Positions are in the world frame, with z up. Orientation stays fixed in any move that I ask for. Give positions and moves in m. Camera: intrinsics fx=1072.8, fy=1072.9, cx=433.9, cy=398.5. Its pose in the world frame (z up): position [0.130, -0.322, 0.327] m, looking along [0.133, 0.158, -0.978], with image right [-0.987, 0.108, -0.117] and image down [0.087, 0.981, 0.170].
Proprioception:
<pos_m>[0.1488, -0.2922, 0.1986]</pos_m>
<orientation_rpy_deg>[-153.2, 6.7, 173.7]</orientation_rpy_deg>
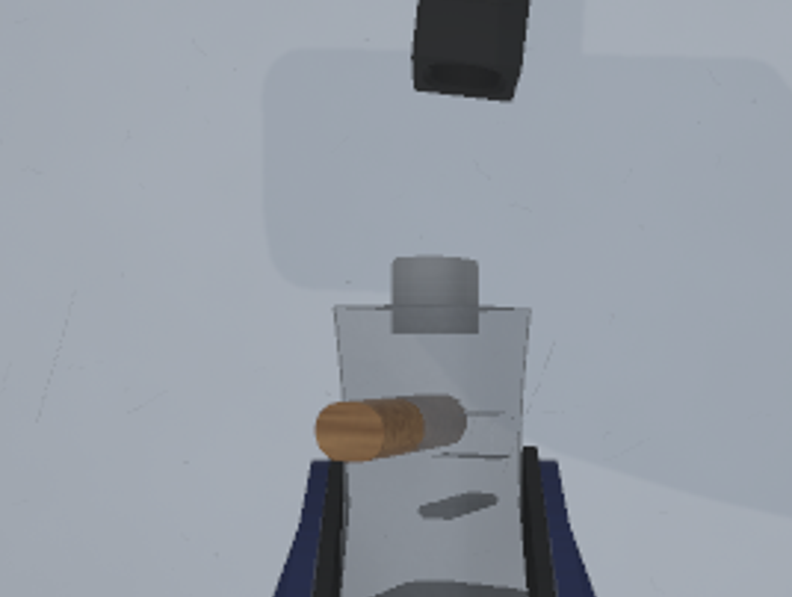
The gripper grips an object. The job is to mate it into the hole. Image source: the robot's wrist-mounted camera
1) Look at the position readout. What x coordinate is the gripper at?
0.1488
